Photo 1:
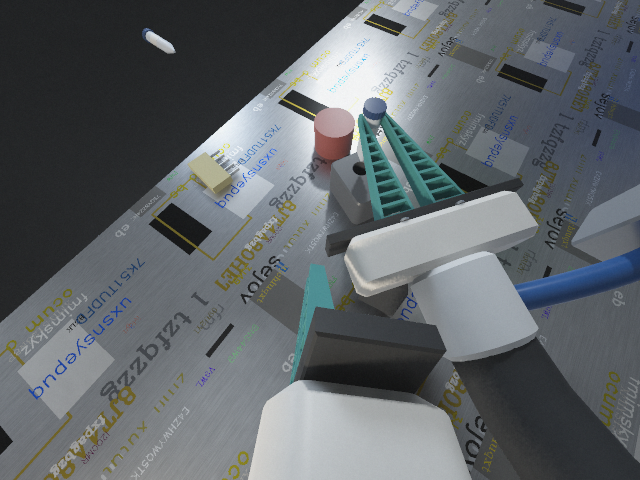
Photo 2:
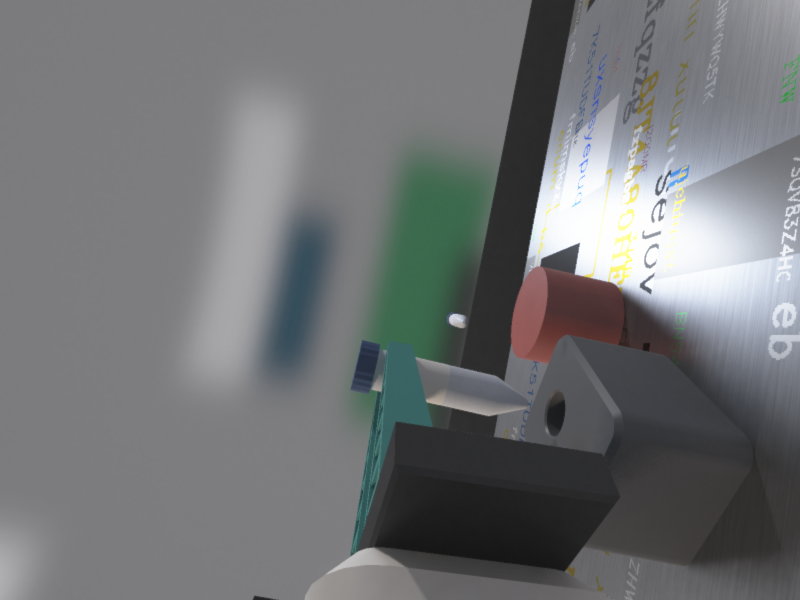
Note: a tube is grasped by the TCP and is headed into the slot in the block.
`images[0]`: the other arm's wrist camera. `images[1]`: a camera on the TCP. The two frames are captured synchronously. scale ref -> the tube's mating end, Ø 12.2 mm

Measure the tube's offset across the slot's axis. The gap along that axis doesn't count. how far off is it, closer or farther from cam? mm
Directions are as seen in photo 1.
farther, 1.5 mm

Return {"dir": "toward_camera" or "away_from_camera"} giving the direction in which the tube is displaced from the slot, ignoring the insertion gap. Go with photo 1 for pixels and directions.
{"dir": "away_from_camera"}
